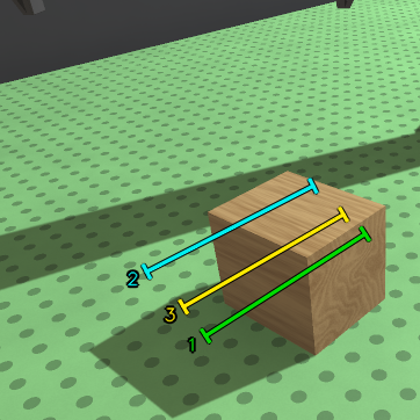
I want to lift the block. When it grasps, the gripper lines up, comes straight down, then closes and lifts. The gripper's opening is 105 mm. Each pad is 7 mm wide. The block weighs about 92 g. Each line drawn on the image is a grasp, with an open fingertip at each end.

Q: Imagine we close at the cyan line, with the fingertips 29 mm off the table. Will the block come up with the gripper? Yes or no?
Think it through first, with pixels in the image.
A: Open fingertips: [146, 271] and [313, 185]
Way in: clear.
Between the pads: nothing. They close 7 mm to the side of it.
Answer: No
